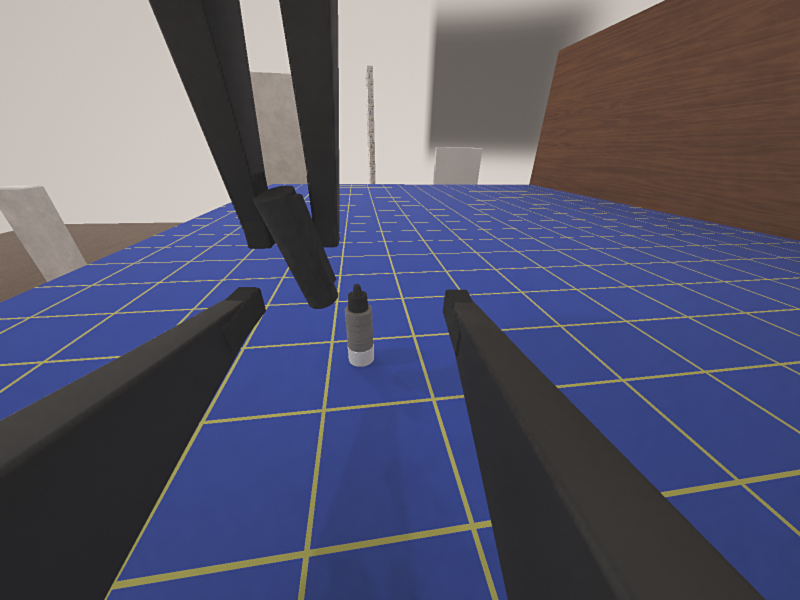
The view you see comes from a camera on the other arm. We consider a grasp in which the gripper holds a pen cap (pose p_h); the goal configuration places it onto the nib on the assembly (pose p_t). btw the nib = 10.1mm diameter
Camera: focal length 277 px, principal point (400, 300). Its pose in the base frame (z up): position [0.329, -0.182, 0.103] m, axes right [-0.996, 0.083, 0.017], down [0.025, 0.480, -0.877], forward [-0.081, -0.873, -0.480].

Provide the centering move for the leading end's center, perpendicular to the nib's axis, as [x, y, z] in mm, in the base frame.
[-12.7, -16.9, 0.0]
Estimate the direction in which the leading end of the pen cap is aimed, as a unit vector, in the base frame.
[-0.20, -0.21, -0.96]
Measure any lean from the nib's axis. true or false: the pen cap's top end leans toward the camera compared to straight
true
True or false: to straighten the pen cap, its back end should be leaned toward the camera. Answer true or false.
false
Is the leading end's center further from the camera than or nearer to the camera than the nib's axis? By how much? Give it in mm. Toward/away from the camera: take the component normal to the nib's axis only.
nearer, 15 mm
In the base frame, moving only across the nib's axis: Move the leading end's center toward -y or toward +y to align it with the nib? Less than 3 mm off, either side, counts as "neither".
-y
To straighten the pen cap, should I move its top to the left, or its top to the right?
Top to the right
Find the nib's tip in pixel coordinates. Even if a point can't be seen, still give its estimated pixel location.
(356, 285)
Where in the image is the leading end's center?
(323, 298)
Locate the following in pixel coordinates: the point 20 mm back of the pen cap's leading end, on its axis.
(304, 258)
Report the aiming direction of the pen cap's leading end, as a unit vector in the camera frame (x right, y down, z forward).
[0.17, 0.73, 0.66]
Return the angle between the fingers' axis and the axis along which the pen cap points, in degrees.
17°
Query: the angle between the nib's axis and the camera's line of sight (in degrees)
65°
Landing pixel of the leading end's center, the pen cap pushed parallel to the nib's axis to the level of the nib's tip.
(324, 303)
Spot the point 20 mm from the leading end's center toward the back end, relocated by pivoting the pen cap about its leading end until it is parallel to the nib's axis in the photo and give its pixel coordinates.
(317, 252)
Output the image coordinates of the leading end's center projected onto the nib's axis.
(356, 281)
